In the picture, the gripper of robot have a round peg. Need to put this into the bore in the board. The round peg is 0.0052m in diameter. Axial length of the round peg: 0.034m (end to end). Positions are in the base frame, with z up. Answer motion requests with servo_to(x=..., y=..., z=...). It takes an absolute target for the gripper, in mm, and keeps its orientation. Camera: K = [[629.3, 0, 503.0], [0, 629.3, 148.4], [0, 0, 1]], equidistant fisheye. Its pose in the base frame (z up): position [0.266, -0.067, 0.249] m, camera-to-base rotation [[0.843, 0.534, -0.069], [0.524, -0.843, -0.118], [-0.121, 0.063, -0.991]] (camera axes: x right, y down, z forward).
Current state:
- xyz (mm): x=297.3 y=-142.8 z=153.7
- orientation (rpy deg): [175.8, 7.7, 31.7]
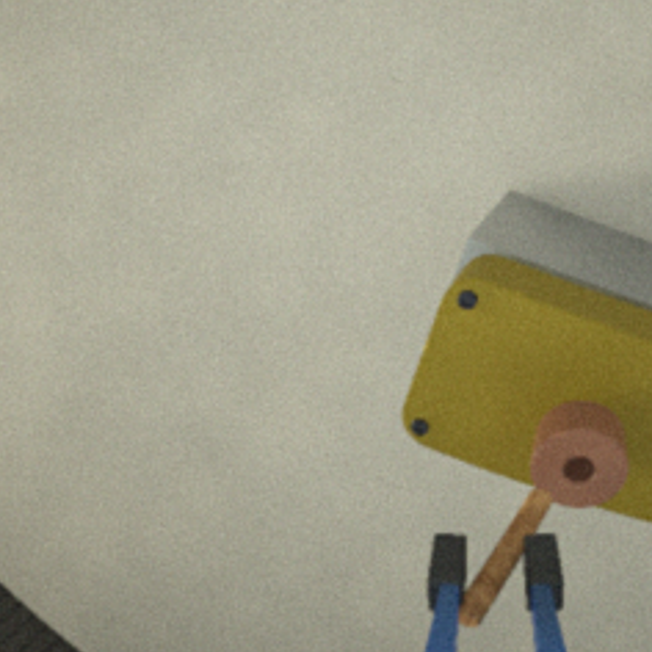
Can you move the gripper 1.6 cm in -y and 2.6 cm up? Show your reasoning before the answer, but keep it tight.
Now at x=297.3 y=-142.8 z=153.7
Move by x=0.0 y=-16.0 z=26.0
x: 297.3 + 0.0 = 297.3
y: -142.8 - 16.0 = -158.8
z: 153.7 + 26.0 = 179.7
Answer: servo_to(x=297.3, y=-158.8, z=179.7)
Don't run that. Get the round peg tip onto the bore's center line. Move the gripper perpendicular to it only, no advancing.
servo_to(x=301.9, y=-136.0, z=153.7)
